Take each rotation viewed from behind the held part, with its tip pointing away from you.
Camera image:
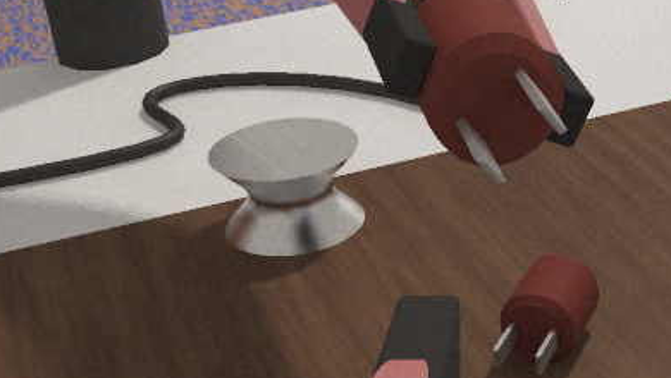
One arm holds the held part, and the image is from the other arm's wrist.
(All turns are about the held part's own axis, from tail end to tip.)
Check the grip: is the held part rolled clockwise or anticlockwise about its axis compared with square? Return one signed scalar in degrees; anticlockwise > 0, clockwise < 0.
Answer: 29
